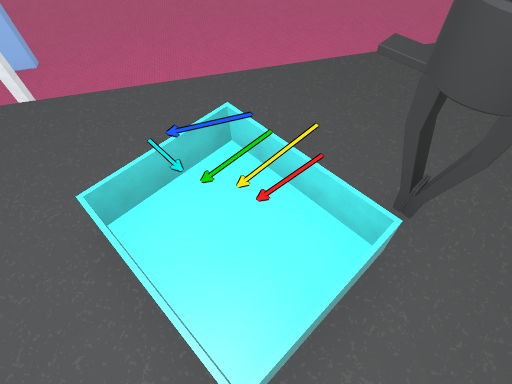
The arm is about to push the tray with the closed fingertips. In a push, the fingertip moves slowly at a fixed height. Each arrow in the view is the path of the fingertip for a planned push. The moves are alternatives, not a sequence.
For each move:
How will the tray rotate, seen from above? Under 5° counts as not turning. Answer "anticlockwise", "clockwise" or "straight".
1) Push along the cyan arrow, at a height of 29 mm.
straight
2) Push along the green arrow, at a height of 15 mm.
anticlockwise
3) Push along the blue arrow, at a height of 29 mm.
anticlockwise
